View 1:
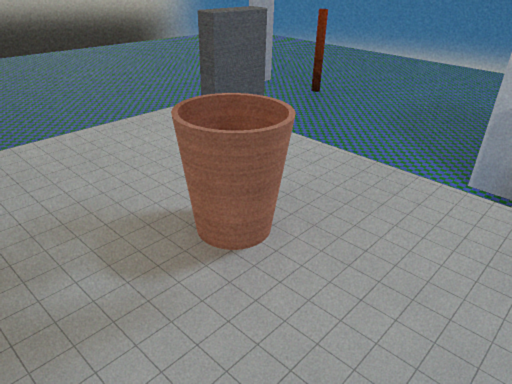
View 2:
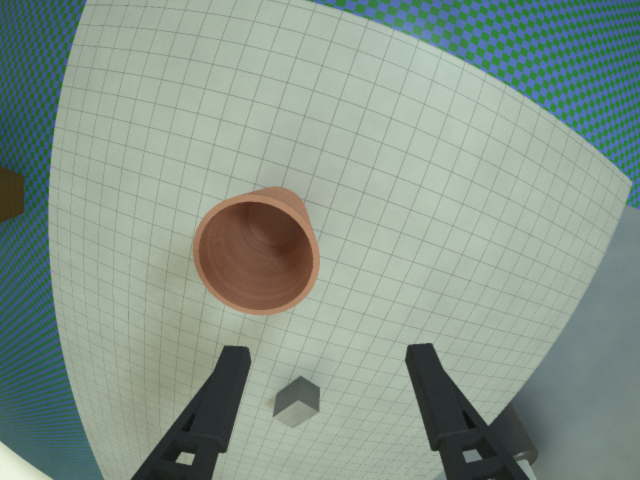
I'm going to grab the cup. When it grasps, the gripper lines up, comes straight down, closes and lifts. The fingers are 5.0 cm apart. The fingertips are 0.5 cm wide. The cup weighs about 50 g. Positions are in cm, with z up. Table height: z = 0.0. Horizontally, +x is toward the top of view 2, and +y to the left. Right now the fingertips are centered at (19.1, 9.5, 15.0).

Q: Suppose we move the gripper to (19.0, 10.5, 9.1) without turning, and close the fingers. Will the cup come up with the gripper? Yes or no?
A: No

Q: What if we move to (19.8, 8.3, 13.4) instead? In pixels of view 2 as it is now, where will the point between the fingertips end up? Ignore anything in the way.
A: (360, 310)

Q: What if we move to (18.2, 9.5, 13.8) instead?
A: (327, 351)
